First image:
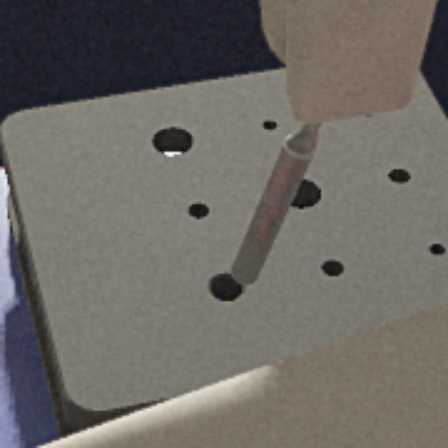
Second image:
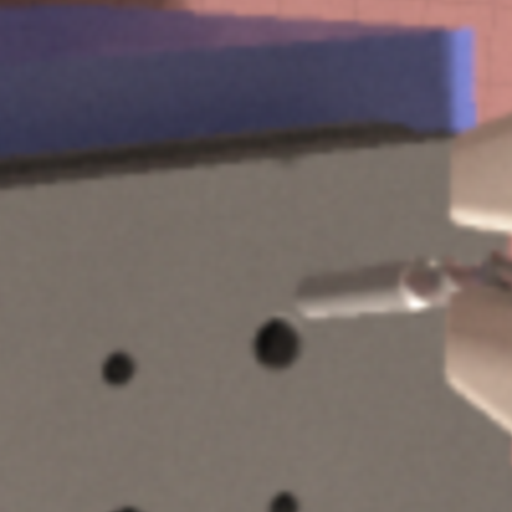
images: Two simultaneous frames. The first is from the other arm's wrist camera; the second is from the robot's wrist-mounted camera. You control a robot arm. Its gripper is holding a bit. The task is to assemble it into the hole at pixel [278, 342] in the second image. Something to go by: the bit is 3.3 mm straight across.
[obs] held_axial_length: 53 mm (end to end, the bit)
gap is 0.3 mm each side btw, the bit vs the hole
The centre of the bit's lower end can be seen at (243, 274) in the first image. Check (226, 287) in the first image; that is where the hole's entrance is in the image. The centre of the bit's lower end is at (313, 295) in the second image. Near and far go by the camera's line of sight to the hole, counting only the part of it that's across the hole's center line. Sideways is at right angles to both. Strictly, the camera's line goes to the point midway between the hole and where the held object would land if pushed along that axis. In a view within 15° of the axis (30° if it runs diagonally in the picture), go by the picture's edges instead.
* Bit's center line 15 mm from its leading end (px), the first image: (277, 197)
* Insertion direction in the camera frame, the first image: [0.03, 0.66, 0.75]
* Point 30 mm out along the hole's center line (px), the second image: (472, 407)
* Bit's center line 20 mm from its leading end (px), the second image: (403, 285)
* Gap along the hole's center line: 7.3 mm
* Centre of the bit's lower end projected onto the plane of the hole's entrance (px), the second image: (271, 283)
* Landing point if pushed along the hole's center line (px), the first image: (240, 315)

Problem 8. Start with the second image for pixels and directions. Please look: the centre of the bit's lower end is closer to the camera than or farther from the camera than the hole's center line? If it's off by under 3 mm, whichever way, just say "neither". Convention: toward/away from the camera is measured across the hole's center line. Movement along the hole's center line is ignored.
neither

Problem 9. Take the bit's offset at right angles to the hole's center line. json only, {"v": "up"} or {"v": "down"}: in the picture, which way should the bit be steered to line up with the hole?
{"v": "down"}

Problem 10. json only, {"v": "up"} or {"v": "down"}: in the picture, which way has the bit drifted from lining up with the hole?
{"v": "up"}

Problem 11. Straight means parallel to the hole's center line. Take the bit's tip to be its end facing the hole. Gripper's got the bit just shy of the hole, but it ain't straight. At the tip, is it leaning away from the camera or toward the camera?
Away

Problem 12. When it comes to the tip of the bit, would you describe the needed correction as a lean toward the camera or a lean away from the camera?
Toward

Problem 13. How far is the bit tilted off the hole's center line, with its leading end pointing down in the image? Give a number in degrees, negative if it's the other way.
6
